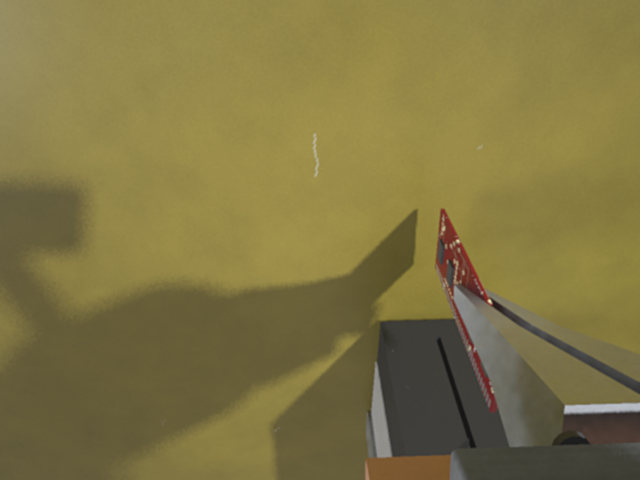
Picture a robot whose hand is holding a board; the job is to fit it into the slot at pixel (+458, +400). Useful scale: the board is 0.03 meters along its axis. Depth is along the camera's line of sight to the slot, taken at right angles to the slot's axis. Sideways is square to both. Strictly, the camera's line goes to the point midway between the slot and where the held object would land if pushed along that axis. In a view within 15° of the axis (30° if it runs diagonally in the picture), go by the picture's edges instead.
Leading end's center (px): (459, 327)
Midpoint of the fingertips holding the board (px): (463, 290)
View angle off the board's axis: 45°
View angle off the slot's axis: 38°
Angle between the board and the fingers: 70°
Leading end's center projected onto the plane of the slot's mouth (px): (442, 400)
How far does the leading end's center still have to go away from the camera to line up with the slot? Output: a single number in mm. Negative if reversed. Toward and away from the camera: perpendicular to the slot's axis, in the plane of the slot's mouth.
3
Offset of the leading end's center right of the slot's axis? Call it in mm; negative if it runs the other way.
-6
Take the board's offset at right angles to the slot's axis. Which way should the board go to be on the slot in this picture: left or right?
right
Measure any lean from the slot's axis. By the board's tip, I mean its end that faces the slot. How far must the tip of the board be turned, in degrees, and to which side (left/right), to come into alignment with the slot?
3 degrees, left
